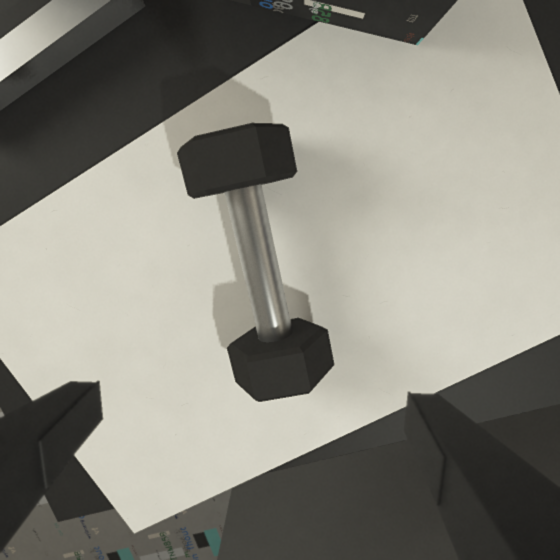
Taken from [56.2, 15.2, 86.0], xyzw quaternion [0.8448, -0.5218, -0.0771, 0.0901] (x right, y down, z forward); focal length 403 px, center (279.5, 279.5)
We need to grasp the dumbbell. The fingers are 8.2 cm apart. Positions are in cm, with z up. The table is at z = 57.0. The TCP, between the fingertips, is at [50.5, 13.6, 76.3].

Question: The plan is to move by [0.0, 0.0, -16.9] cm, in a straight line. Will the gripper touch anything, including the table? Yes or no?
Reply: No

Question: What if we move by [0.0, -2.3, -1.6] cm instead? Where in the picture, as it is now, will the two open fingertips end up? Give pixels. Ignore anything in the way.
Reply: [192, 404] and [456, 413]

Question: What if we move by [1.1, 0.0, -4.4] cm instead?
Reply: [167, 313] and [389, 320]
